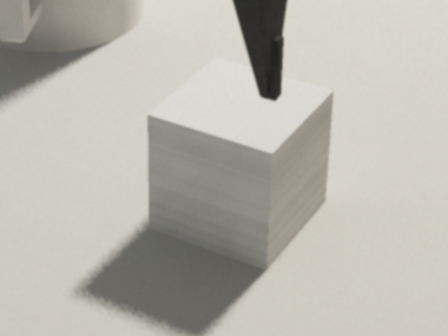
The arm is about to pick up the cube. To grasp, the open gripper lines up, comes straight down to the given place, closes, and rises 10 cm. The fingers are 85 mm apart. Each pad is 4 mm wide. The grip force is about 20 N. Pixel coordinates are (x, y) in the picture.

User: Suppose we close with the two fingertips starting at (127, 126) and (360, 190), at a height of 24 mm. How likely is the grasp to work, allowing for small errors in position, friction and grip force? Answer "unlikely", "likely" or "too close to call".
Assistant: likely
